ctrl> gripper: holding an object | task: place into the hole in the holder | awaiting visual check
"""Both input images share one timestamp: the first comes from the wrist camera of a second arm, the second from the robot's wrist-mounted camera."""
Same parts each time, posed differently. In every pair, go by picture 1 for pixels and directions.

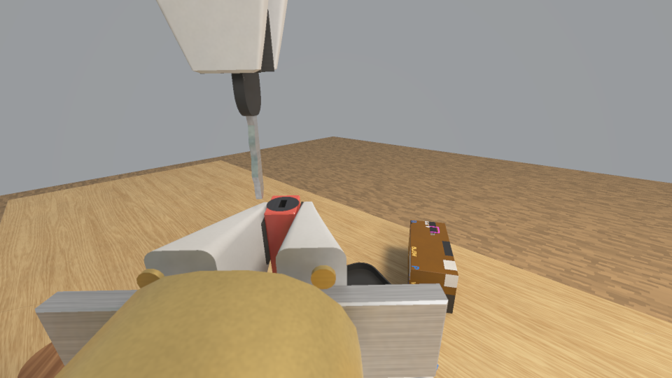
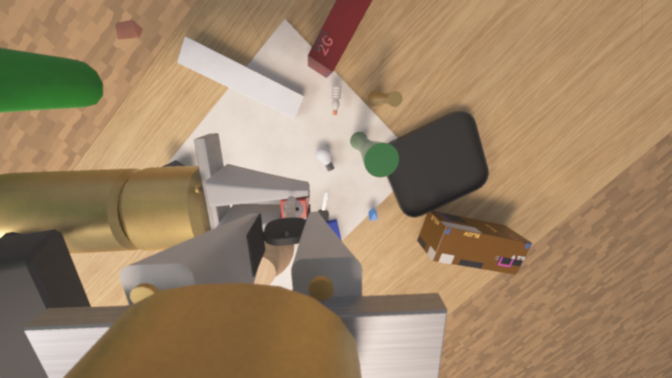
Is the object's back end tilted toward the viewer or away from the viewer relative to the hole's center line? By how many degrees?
away, 5 deg
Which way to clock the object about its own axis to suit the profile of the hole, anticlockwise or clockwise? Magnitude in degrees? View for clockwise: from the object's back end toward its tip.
0 deg
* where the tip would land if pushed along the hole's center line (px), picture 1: (260, 204)

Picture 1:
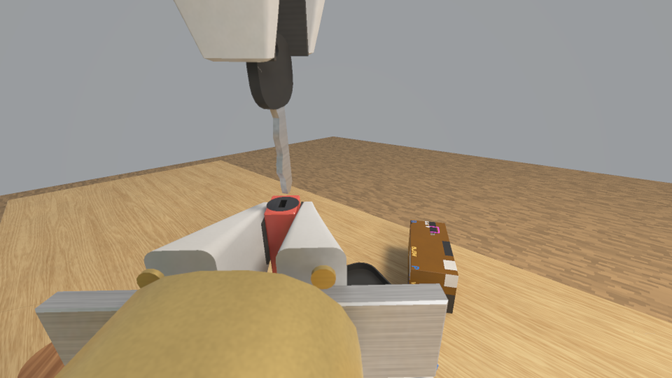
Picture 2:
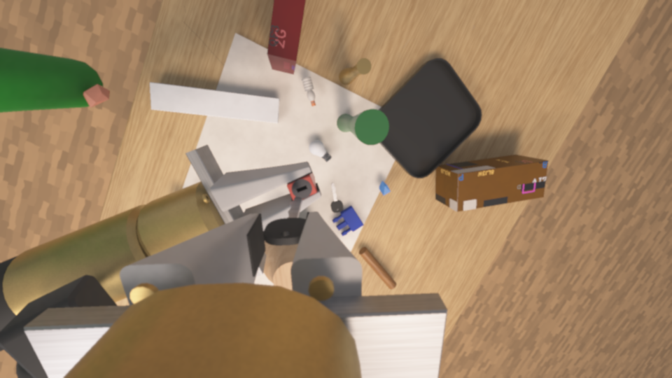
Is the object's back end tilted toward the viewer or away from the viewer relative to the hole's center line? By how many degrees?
toward, 5 deg
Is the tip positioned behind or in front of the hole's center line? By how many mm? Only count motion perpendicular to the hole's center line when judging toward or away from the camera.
in front, 4.2 mm
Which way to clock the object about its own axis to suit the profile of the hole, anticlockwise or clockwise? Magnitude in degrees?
anticlockwise, 18 deg
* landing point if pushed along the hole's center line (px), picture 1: (287, 208)

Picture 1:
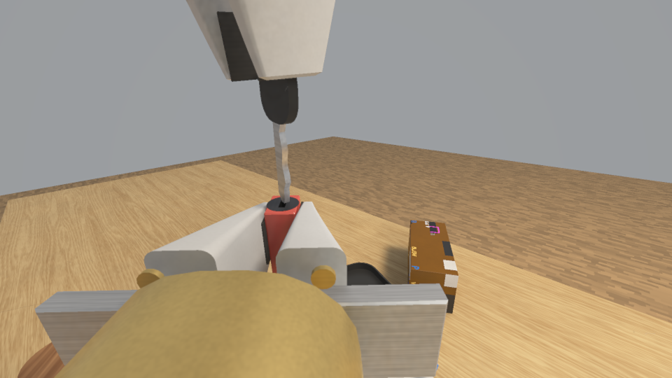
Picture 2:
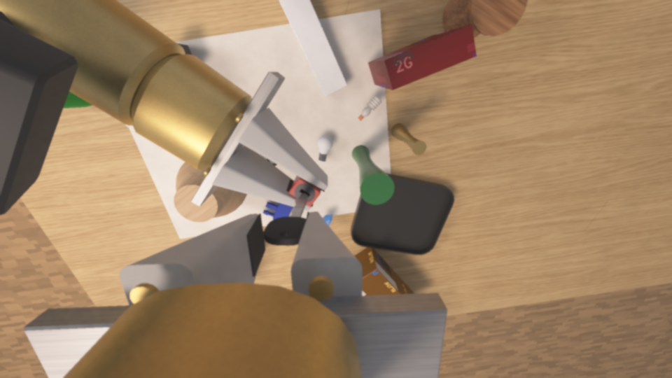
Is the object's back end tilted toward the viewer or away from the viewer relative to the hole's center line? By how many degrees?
toward, 3 deg
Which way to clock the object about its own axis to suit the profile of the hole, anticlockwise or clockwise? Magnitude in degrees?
clockwise, 38 deg
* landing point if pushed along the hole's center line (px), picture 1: (286, 203)

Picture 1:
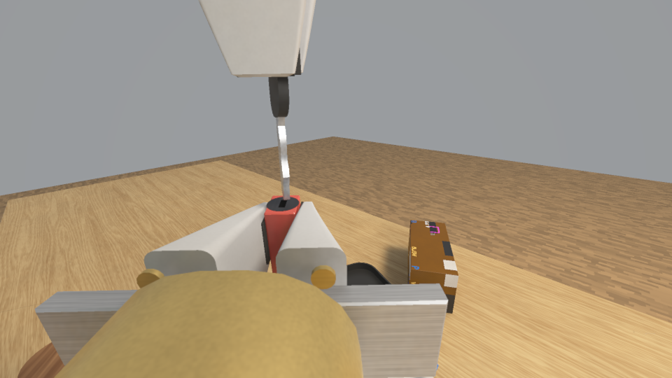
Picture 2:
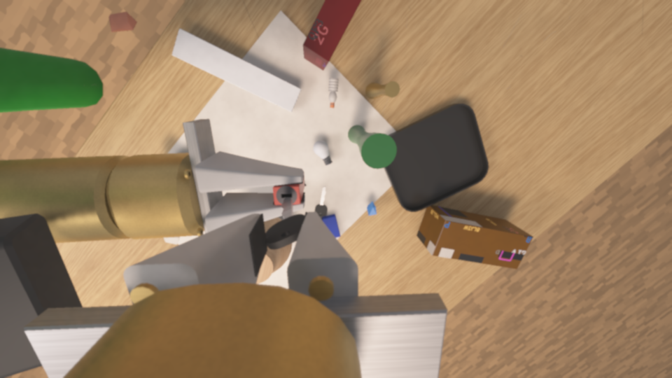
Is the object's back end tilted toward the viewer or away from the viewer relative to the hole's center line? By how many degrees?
away, 8 deg
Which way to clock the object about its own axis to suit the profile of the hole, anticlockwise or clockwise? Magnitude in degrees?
clockwise, 21 deg
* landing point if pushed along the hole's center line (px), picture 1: (287, 203)

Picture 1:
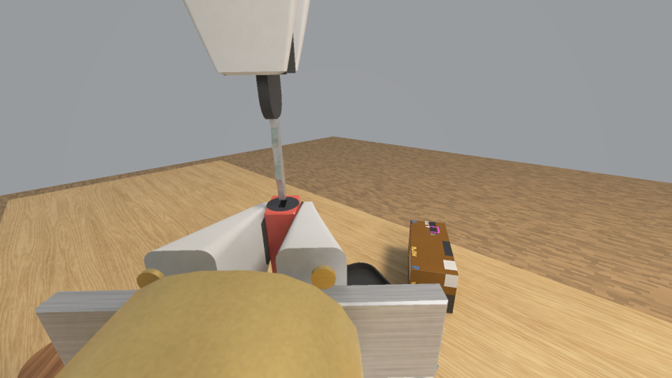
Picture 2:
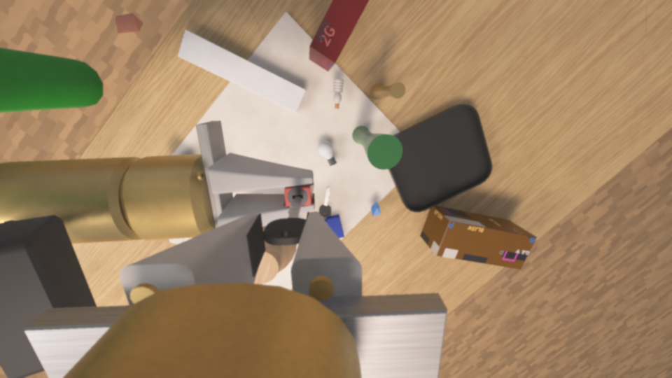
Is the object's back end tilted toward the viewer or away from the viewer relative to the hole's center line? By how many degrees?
0 deg
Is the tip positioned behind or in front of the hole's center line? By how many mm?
0.0 mm
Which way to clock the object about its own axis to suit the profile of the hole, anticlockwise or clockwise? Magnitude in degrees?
0 deg
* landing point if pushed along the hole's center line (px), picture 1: (282, 203)
